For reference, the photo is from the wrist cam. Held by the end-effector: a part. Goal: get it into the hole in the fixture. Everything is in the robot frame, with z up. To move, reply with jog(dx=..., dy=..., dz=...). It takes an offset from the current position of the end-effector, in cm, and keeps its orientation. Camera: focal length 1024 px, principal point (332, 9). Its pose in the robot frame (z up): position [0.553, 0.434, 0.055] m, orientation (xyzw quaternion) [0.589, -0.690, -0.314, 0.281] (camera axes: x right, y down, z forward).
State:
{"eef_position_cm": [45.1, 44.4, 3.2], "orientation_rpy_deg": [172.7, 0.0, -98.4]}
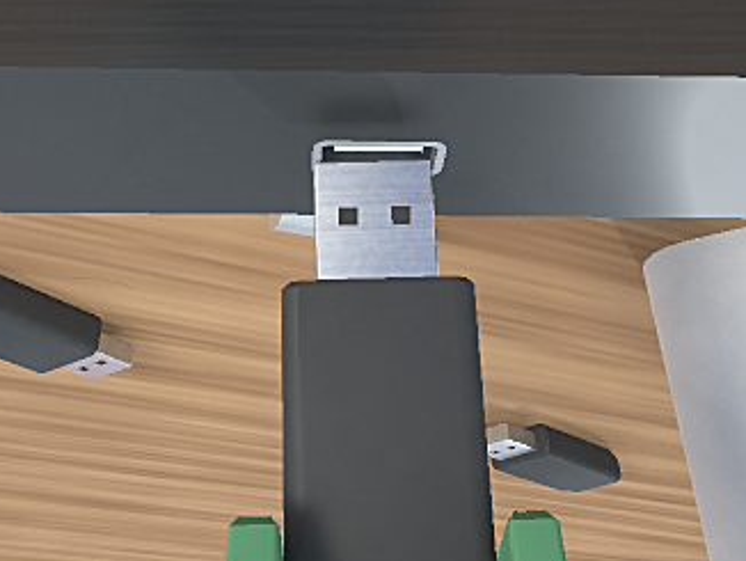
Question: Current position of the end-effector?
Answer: [45.1, 44.4, 3.2]
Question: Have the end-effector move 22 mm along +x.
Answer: jog(dx=2.2, dy=0.0, dz=0.0)
